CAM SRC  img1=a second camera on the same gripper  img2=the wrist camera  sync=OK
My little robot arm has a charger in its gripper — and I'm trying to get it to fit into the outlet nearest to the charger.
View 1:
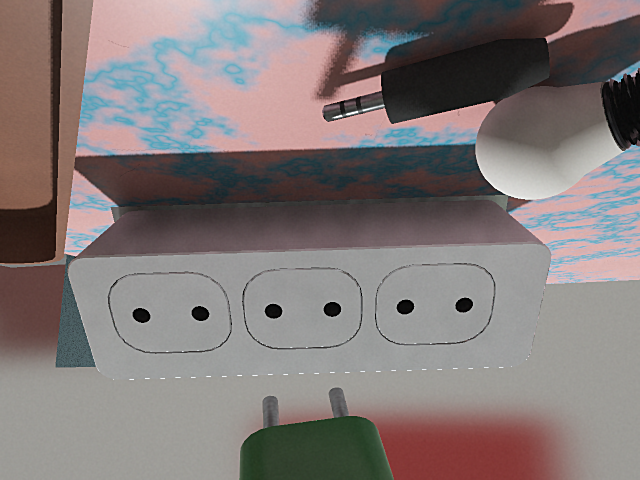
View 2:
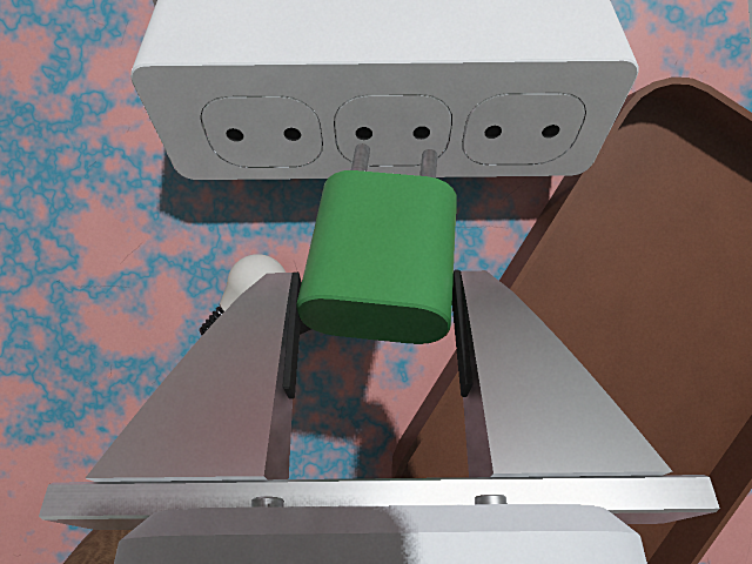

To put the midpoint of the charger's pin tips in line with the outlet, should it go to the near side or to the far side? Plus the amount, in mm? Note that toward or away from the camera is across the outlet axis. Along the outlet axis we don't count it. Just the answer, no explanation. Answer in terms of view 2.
Far side, 14 mm

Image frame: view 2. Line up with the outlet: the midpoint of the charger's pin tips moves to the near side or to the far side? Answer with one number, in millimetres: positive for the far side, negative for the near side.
+14

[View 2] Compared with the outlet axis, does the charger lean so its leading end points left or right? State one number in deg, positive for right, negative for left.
+7

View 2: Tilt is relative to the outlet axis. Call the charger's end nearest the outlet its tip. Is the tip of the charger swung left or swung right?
It's swung right.

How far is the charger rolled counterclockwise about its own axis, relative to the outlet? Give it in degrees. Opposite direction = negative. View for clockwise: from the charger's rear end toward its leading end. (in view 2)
0
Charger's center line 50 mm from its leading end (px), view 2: (375, 304)

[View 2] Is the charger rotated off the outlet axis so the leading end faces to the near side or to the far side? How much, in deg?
Far side, 1 degree

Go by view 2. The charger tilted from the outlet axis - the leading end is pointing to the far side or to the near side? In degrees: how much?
Far side, 1 degree
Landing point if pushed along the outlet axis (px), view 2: (394, 97)
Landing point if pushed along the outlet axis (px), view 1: (304, 346)
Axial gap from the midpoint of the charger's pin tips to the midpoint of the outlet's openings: 23 mm
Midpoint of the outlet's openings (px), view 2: (392, 133)
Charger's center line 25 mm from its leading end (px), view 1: (314, 474)
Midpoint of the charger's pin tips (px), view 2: (396, 150)
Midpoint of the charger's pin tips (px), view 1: (303, 395)
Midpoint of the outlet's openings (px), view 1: (302, 310)
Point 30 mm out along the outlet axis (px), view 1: (300, 374)
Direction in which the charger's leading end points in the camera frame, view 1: [-0.14, -0.42, 0.90]
